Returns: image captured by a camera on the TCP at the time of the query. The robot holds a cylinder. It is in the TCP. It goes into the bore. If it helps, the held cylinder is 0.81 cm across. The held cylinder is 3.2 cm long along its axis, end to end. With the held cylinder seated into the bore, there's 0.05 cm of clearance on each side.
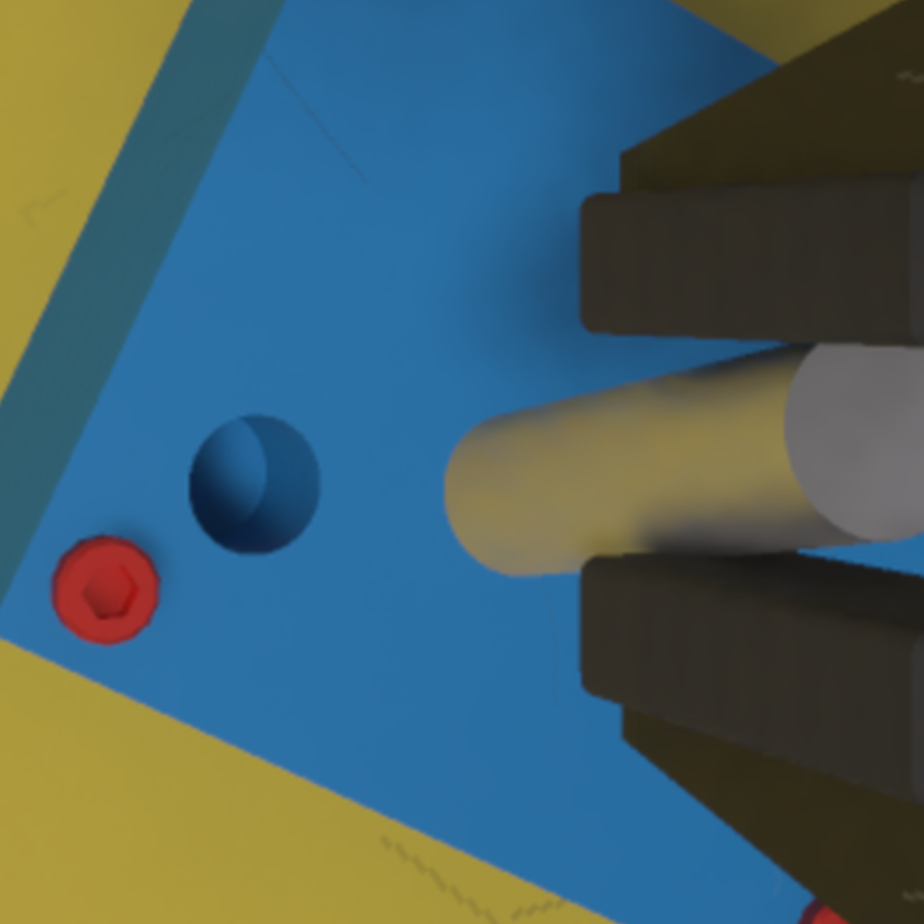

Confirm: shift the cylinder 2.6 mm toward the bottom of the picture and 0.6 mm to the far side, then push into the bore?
No. Swing the cylinder's back end 9° toward the bottom of the picture and 2° to the far side, pivoting on its tip. Then make that move, and slide it straight in.
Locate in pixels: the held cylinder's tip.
(519, 494)
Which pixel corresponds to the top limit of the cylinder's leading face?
(530, 414)
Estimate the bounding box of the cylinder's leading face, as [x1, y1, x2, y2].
[444, 413, 593, 576]
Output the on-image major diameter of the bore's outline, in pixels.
141
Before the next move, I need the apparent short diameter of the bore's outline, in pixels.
131
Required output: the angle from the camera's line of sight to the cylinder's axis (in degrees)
25
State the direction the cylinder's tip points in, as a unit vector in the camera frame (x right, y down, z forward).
[-0.30, 0.17, 0.94]
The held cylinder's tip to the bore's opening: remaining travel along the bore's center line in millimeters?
39.6 mm
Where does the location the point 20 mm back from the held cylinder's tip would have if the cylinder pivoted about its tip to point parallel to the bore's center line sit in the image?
(726, 533)
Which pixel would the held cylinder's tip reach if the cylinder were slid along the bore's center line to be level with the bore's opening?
(254, 444)
